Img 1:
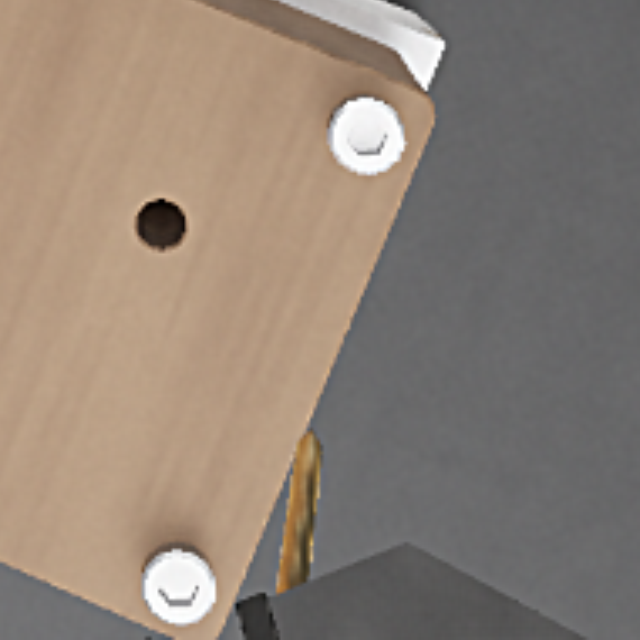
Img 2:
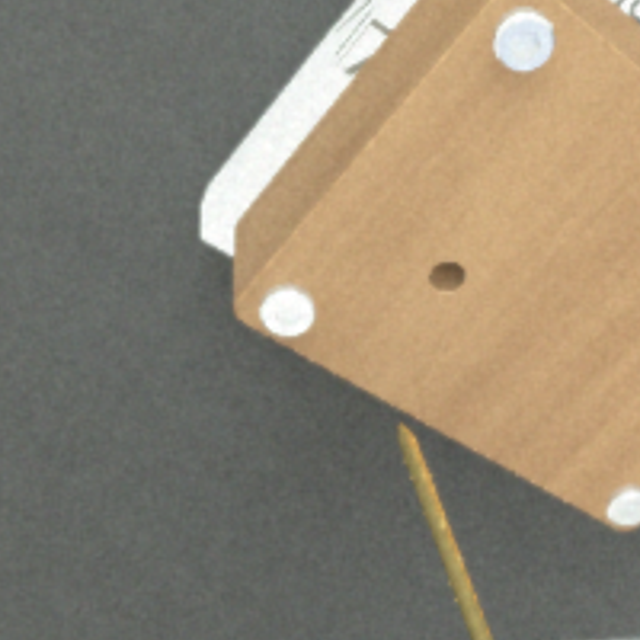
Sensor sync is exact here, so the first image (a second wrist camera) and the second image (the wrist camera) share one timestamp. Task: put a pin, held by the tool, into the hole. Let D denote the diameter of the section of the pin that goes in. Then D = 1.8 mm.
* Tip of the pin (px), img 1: [311, 431]
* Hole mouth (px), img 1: [160, 224]
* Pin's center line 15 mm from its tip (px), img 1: [297, 542]
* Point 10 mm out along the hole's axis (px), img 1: [162, 261]
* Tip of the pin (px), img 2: [400, 424]
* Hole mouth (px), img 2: [447, 278]
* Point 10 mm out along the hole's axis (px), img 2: [456, 325]
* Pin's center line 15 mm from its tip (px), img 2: [437, 522]
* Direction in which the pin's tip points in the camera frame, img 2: [-0.31, -0.69, 0.66]
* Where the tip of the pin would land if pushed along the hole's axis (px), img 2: [376, 237]
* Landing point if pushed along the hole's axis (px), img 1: [274, 266]

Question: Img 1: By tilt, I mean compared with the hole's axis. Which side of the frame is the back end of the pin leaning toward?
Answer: Left

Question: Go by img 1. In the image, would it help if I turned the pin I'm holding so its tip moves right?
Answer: No

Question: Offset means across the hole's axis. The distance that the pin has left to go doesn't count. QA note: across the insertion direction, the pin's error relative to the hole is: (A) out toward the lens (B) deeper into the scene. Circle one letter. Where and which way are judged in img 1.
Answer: B

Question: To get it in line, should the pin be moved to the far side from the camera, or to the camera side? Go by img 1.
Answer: To the camera side, 4.9 mm.

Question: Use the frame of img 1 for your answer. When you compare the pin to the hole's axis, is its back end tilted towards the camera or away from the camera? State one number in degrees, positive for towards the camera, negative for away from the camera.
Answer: -1

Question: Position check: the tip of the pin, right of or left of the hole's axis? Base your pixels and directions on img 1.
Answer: Right

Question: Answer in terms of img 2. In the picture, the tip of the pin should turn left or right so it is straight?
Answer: right

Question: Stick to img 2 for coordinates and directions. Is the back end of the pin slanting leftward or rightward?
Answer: It slants rightward.
